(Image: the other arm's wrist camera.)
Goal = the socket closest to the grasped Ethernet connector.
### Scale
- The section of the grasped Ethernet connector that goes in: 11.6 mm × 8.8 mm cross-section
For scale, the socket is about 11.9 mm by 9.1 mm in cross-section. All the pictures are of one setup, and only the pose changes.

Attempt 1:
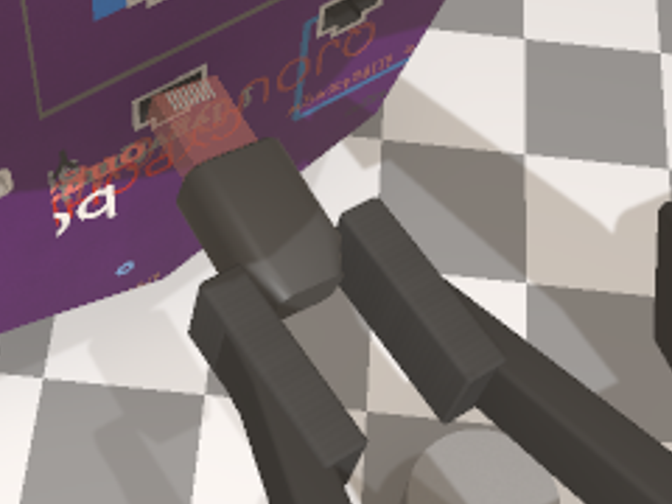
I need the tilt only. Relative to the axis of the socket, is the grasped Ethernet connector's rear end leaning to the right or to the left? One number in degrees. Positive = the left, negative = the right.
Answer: 4.3
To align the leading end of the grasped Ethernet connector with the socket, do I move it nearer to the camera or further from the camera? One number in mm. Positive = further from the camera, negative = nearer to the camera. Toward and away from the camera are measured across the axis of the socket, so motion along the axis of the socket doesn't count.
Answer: 4.0
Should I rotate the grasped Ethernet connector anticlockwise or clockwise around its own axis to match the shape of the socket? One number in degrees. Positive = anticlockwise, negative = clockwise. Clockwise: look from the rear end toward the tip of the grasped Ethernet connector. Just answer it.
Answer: 9.4
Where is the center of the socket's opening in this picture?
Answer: (170, 97)

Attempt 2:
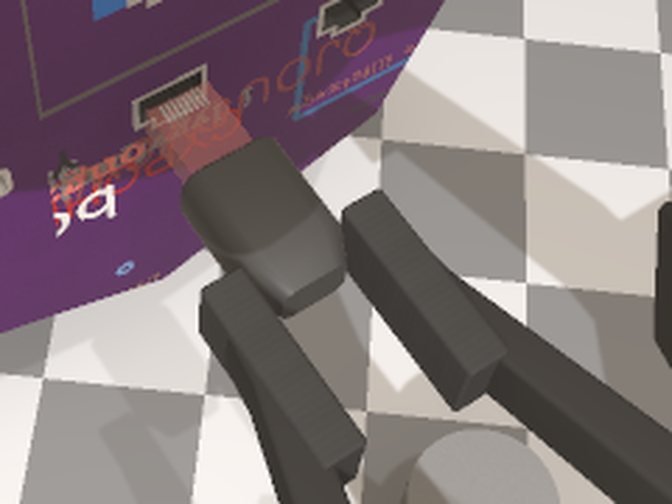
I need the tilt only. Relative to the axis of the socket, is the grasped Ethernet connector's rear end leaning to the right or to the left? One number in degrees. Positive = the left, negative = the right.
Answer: 0.0
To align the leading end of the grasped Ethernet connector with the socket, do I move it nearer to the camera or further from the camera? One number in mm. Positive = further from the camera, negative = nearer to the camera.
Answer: 0.0
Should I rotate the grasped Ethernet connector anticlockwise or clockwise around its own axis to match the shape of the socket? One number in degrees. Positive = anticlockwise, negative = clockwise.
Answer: 0.0
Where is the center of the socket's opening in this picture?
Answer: (170, 97)
